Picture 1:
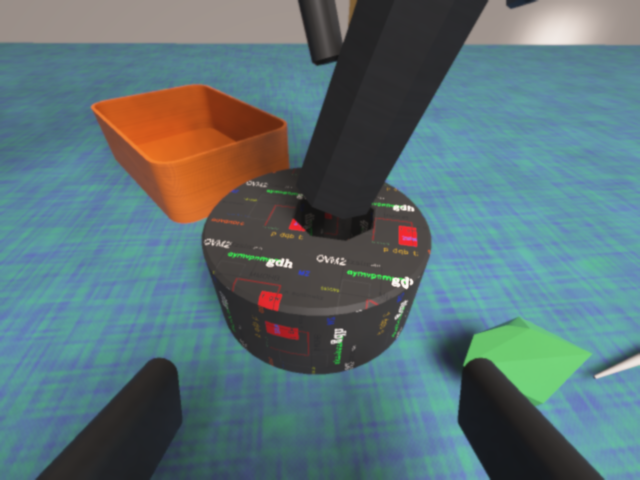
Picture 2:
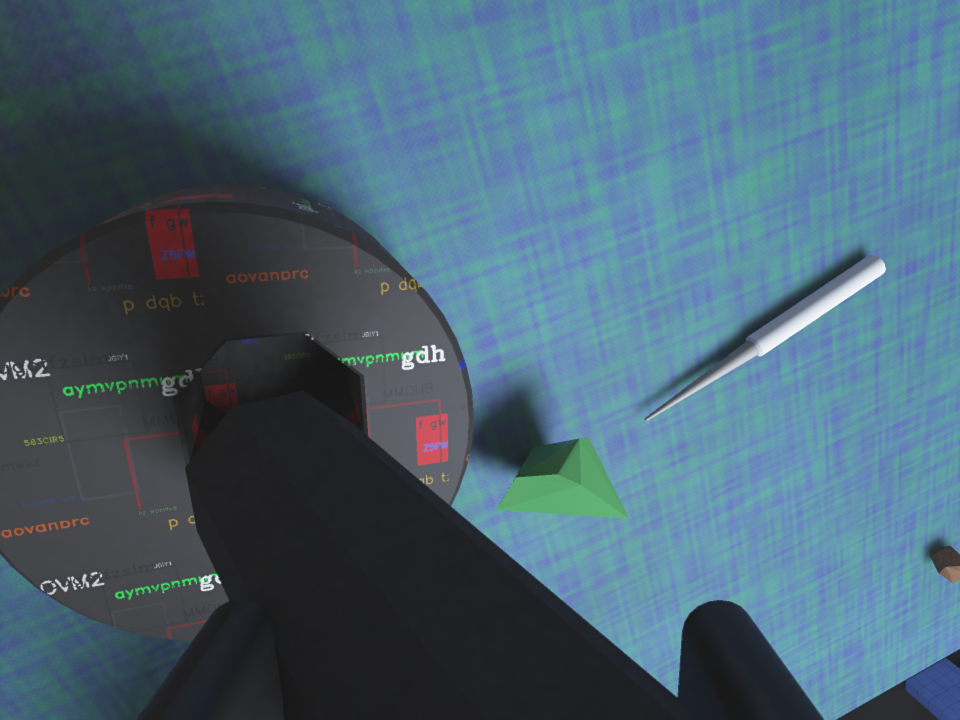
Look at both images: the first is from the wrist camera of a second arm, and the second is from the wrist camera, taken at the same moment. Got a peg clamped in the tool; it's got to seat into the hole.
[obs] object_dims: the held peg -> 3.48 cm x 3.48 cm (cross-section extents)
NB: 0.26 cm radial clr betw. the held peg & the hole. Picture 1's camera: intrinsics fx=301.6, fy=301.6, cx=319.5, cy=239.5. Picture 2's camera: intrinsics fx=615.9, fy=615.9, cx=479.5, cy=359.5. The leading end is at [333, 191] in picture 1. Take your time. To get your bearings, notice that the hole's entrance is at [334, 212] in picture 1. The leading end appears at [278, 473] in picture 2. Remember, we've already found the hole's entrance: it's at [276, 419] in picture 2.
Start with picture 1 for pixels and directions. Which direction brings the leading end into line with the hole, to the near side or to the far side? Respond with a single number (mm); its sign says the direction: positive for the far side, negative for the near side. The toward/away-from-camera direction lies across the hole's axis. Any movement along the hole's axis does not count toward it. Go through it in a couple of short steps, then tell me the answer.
Picture 1: leading end at [333, 191], hole at [334, 212]
Picture 2: leading end at [278, 473], hole at [276, 419]
Let g be the gap along the axis, d the offset away from picture 1's camera, and s the offset to the right in picture 1
s ≈ -1.0 mm
In picture 1 it looks 9.8 mm out along the axis: 0.81 g + 0.59 d = 9.8
In picture 2 it looks 11.4 mm out along the axis: 0.42 g - 0.89 d - 0.2 s = 11.4
Solving: g = 15.8 mm, d = -5.1 mm
Final answer: +5.1
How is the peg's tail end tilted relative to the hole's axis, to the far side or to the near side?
Near side
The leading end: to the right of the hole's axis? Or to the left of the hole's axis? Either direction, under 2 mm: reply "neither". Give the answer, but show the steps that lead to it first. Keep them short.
Leading end at [333, 191], hole at [334, 212]
Gap along the axis ≈ 16.0 mm
Pushed straight in, it lands at [332, 218]
Its miss has a component of 1.9 px left
Scale that way ≈ 1.95 px/mm
Offset = 1.9 / 1.95 = 1.0 mm
Final answer: neither
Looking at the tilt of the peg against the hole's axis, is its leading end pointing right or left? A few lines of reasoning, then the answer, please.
Leading end at [333, 191]
50 mm back along its center line: [381, 83]
If it were straight, that would be at [340, 73]
The difference has a component of 42.1 px right
At about 2.76 px/mm, that's 42.1 / 2.76 = 15.3 mm
Its tail end leans asin(15.3 / 50) = 18° that way, so its leading end points left
Final answer: Left
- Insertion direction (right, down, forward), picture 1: [-0.02, 0.75, 0.66]
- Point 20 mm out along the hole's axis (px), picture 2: [277, 460]
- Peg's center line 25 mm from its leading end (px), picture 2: [322, 530]
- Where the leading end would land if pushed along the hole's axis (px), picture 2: [277, 440]
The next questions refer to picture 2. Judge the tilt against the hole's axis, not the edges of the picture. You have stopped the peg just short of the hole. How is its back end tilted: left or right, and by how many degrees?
Right, 18°
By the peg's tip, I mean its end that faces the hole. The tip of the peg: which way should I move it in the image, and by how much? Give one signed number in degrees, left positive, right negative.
-18°
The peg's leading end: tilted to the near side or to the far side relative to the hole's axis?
Far side
